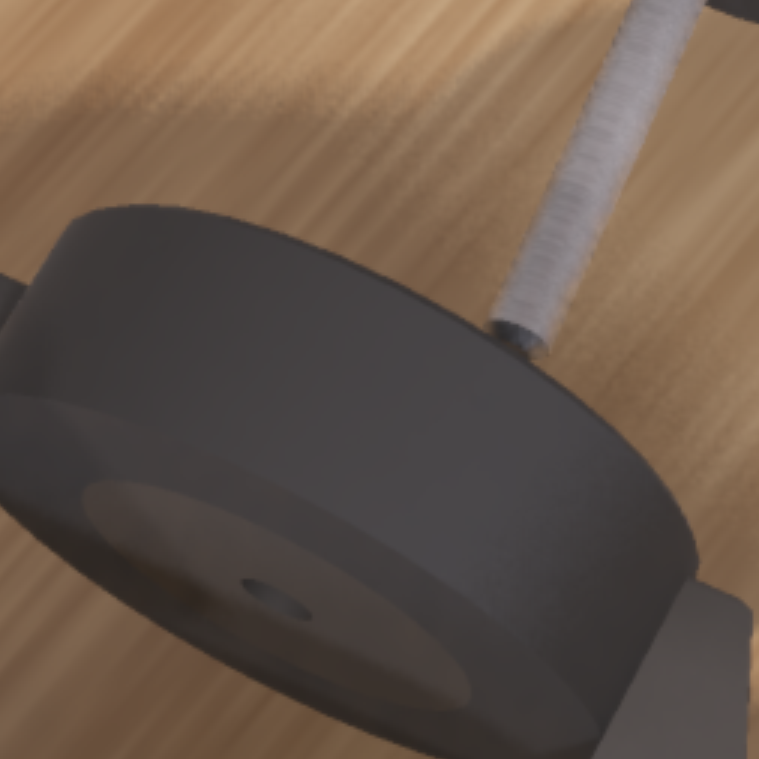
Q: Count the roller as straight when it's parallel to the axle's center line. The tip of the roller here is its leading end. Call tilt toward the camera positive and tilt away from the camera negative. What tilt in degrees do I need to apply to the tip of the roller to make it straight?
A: -2°

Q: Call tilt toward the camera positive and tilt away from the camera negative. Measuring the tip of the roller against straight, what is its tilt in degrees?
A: +2°

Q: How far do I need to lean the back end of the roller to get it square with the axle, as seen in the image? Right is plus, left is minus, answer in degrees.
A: 4°

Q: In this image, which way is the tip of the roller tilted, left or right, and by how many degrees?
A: Right, 4 degrees

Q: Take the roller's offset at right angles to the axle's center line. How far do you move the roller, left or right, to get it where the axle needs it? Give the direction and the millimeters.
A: 6.9 mm right

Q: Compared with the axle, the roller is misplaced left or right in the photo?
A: Left
